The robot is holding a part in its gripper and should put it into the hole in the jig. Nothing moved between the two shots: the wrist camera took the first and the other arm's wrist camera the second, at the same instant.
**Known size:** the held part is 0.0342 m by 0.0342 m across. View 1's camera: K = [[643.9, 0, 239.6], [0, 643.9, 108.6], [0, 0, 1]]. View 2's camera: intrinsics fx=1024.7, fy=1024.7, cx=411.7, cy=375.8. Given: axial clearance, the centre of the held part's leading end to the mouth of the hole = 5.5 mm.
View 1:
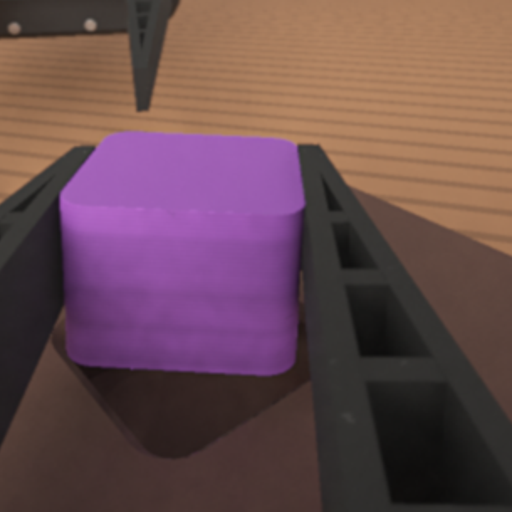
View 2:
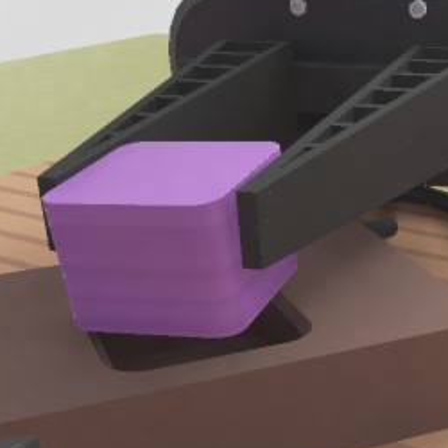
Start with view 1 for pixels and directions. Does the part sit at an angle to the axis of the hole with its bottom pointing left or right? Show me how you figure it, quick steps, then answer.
Bottom at (190, 304)
20 mm back along its center line: (192, 194)
If it were straight, that would be at (184, 197)
The difference has a component of 8.1 px right
At about 6.3 px/mm, that's 8.1 / 6.3 = 1.3 mm
Its top leans asin(1.3 / 20) = 4° that way, so its bottom points left
Answer: Left
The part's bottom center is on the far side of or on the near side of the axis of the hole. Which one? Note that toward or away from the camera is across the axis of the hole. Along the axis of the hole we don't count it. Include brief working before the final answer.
View 1: bottom at (190, 304), hole at (196, 335)
View 2: bottom at (191, 293), hole at (192, 317)
Let g be the gap along the axis, d the offset away from view 1's camera, and s the offset to the right in view 1
s ≈ -0.7 mm
In view 1 it looks 5.0 mm out along the axis: 0.79 g + 0.62 d = 5.0
In view 2 it looks 4.5 mm out along the axis: 0.92 g - 0.36 d + 0.13 s = 4.5
Solving: g = 5.4 mm, d = 1.1 mm
Answer: Far side
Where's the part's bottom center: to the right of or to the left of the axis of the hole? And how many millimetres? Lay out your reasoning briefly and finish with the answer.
Bottom at (190, 304), hole at (196, 335)
Gap along the axis ≈ 5.5 mm
Pushed straight in, it lands at (192, 332)
Its miss has a component of 4.3 px left
Scale that way ≈ 5.9 px/mm
Offset = 4.3 / 5.9 = 0.7 mm
Answer: Left, 0.7 mm
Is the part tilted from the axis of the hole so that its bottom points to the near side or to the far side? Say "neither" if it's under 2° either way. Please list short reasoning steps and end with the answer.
If it were straight, the part would be seen about 54° from end-on
It's seen about 58° from end-on
Its top leans 58 - 54 = 4° to the far side, so its bottom points to the near side
Answer: Near side
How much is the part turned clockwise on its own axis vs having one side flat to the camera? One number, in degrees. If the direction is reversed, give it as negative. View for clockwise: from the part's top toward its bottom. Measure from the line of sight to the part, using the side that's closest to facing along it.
6
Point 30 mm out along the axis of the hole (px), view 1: (187, 174)
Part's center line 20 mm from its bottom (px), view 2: (170, 195)
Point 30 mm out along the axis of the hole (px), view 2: (175, 167)
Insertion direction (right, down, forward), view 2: [0.01, 0.89, 0.45]
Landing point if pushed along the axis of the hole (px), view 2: (194, 319)
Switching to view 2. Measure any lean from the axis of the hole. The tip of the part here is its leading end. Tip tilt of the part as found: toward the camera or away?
As found, the tip is tilted 2° away from the camera.
